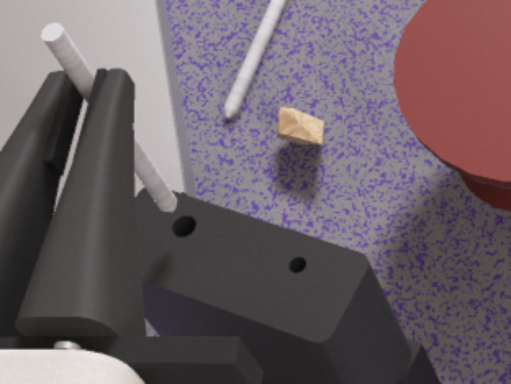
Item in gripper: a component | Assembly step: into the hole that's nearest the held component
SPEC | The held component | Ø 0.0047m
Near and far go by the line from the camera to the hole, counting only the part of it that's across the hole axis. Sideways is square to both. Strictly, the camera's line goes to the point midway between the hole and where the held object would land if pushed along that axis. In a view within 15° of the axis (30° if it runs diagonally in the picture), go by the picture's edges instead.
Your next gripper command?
It's lined up and straight, so slide it straight in.
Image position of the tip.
x=172, y=209
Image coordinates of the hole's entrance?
x=184, y=226
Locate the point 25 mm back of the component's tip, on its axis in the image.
x=133, y=152
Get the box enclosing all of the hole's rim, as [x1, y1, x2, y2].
[172, 215, 196, 237]
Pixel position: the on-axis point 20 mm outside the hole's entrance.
x=154, y=182
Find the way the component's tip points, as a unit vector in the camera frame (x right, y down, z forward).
[0.20, 0.52, 0.83]
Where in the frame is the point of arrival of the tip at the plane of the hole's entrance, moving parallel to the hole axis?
x=184, y=226
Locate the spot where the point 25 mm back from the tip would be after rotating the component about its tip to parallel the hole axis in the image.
x=133, y=152
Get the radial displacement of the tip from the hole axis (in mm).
0.1
